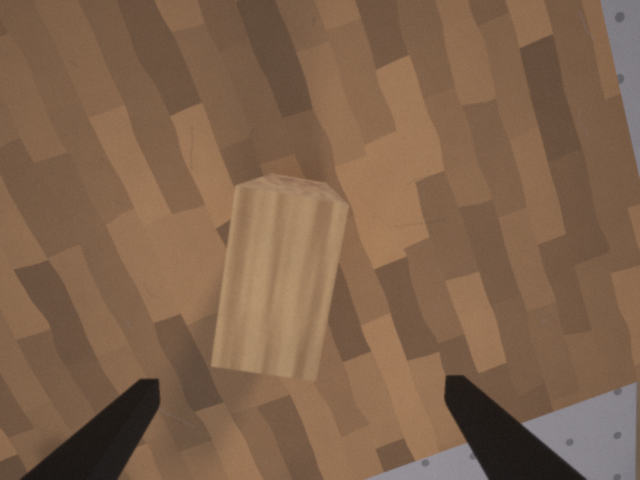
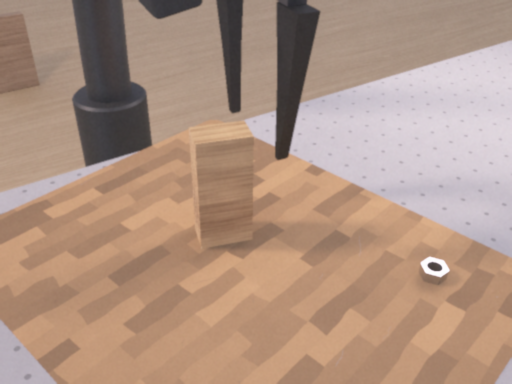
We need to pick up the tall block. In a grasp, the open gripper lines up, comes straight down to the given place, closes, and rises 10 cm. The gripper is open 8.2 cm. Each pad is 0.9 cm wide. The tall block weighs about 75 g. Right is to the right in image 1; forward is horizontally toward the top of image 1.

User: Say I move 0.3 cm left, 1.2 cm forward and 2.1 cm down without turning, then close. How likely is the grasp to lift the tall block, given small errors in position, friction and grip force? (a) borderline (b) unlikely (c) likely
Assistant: c

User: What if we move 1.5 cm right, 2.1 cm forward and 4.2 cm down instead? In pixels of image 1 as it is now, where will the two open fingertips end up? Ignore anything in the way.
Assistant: [233, 276] and [449, 276]

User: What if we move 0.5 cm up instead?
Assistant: [152, 401] and [451, 397]

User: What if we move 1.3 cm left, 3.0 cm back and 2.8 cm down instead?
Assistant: [156, 424] and [380, 421]

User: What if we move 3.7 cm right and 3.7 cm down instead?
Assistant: [294, 334] and [508, 333]

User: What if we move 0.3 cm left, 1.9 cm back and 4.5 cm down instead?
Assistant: [194, 372] and [397, 370]
